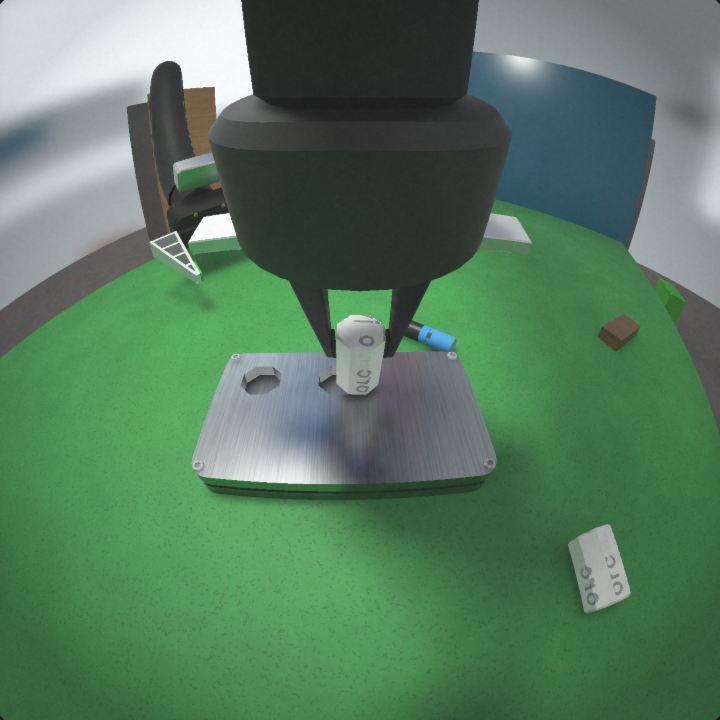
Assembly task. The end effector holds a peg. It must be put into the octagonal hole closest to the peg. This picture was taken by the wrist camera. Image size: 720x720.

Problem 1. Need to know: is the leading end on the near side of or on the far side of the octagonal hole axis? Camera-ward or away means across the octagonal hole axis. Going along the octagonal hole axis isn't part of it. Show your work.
Leading end at (357, 378), octagonal hole at (339, 379)
Gap along the axis ≈ 3.6 mm
Pushed straight in, it lands at (357, 382)
Its miss has a component of 3.5 px to the near side
Scale that way ≈ 1.17 px/mm
Offset = 3.5 / 1.17 = 3.0 mm
Answer: Near side
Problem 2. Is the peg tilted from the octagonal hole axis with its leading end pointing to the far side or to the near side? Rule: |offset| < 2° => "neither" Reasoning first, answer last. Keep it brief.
Leading end at (357, 378)
30 mm back along its center line: (360, 344)
If it were straight, that would be at (357, 337)
The difference has a component of 6.5 px to the near side
At about 1.16 px/mm, that's 6.5 / 1.16 = 5.6 mm
Its back end leans asin(5.6 / 30) = 11° that way, so its leading end points to the far side
Answer: Far side
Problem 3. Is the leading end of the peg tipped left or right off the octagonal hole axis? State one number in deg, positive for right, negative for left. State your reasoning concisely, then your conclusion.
Leading end at (357, 378)
30 mm back along its center line: (360, 344)
If it were straight, that would be at (357, 337)
The difference has a component of 1.9 px right
At about 1.92 px/mm, that's 1.9 / 1.92 = 1.0 mm
Its back end leans asin(1.0 / 30) = 2° that way, so its leading end points left
Answer: -2
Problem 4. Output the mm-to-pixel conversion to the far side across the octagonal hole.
1.2
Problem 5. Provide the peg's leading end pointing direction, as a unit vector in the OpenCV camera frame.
[-0.05, 0.62, 0.78]
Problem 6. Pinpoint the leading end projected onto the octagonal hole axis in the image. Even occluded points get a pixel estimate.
(339, 375)
